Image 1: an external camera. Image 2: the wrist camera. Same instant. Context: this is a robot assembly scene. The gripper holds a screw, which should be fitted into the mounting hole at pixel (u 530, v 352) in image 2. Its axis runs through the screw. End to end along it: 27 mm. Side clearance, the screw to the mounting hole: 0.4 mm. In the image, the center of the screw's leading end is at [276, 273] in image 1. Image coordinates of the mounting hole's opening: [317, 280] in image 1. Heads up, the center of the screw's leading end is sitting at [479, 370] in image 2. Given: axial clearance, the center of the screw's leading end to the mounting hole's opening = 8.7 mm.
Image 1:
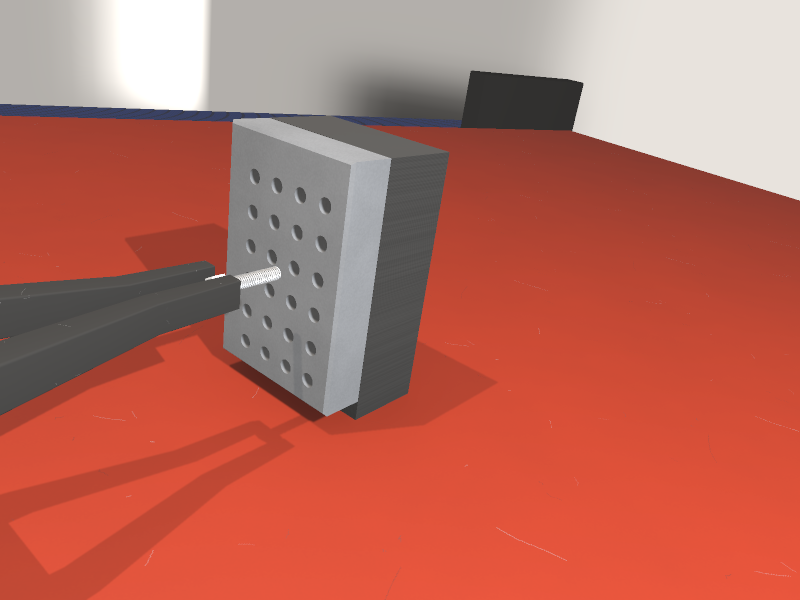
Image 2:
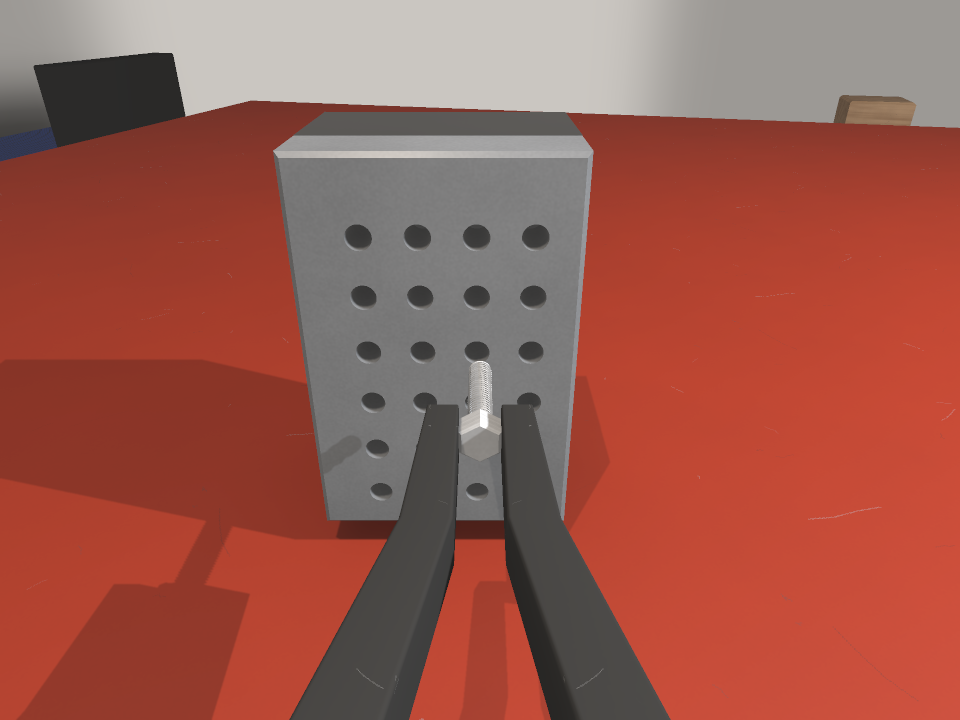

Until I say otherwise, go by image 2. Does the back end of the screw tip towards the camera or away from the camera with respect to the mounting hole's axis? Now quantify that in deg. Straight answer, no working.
0 degrees
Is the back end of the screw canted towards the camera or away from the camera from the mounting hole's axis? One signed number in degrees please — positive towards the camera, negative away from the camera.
0
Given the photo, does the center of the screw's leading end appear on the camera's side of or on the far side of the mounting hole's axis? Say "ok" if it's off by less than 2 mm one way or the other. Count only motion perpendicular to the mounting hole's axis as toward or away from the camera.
ok
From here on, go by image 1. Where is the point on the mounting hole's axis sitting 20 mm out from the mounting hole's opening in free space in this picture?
[273, 292]
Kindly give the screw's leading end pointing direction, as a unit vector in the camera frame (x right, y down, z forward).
[0.65, -0.22, 0.73]
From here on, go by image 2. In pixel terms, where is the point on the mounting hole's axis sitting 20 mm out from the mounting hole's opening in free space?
[537, 399]
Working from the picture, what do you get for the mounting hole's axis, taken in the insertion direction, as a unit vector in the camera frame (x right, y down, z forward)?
[0.00, -0.48, 0.88]
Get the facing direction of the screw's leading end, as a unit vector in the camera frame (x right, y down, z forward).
[0.00, -0.48, 0.88]
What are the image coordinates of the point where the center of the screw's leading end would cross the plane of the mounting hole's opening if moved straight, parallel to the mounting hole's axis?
[479, 351]
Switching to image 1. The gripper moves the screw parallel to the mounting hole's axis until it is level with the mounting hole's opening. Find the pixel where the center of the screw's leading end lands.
[295, 268]
